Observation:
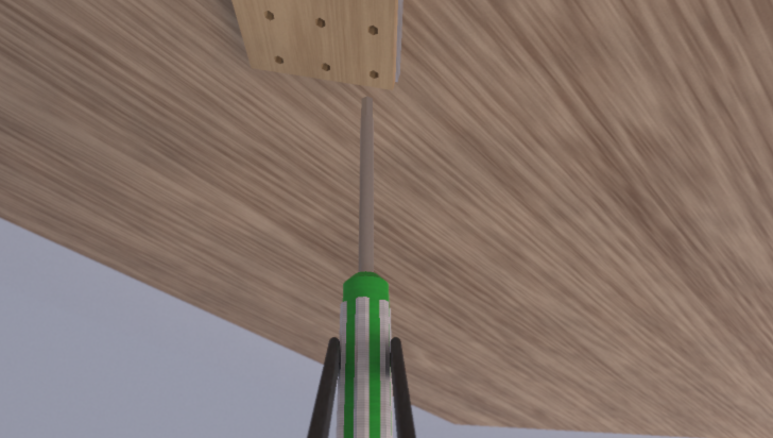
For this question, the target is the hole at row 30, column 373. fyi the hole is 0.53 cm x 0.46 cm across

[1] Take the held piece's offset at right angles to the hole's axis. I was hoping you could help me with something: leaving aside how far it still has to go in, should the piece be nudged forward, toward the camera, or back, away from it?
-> back
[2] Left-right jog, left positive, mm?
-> 7.0 mm
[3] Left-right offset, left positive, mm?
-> -7.0 mm
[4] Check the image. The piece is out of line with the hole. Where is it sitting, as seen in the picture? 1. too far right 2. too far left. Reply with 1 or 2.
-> 1
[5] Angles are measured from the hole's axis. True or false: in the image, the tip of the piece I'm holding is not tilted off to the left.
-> False
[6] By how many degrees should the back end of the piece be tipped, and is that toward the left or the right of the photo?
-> 13°, toward the left.
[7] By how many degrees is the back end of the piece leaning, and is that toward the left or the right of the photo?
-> 13°, toward the right.
